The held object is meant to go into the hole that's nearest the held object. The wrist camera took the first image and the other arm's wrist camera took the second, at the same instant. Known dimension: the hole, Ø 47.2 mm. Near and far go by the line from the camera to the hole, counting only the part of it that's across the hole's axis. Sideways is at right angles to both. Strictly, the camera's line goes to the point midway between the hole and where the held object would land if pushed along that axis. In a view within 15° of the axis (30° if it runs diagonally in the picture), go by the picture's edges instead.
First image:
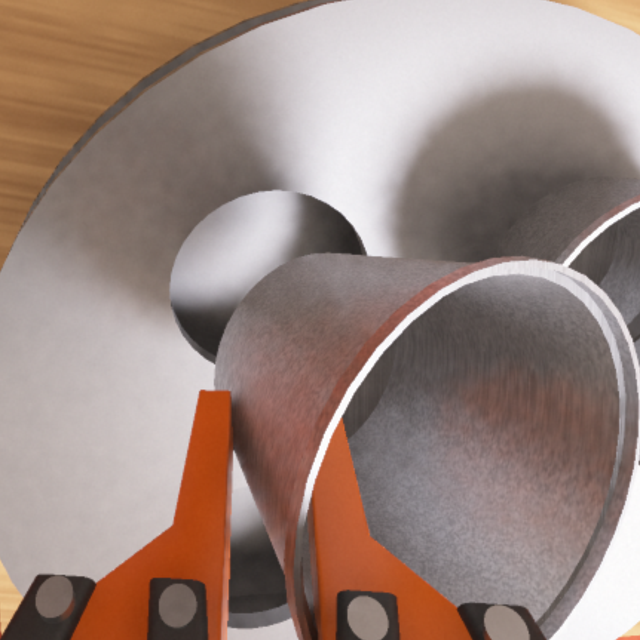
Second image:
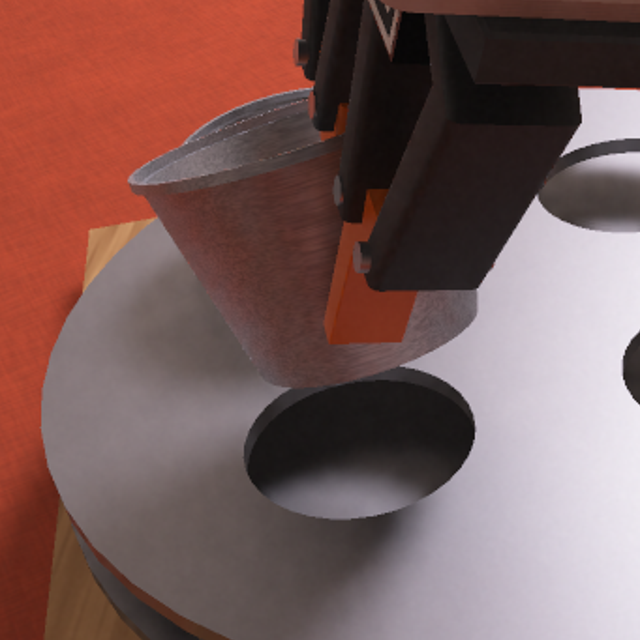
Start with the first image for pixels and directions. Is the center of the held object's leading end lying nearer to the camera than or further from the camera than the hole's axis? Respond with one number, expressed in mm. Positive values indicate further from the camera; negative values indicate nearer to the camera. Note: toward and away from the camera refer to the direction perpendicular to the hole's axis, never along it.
+6.6

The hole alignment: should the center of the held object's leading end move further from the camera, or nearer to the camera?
Nearer

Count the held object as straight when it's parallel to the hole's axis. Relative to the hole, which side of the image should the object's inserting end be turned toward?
Right
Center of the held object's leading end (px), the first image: [311, 359]
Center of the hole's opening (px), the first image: [271, 287]
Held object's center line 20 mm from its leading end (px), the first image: [379, 408]
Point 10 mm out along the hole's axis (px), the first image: [281, 308]
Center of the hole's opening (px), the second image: [358, 436]
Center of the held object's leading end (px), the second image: [368, 338]
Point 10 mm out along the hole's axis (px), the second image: [351, 398]
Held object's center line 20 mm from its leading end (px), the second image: [337, 241]
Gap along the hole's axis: 20.8 mm
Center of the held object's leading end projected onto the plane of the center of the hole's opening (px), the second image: [382, 419]
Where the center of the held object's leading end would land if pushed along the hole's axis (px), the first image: [286, 307]

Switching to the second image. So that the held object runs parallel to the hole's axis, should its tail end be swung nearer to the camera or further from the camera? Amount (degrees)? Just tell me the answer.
Nearer, 18°

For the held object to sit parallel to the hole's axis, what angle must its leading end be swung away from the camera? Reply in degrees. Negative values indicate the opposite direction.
+18

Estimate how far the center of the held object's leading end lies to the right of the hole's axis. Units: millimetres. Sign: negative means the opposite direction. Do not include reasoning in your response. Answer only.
+5.4

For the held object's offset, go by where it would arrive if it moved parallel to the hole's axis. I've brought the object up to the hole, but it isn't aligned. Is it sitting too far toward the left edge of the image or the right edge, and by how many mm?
The right edge, 5.4 mm
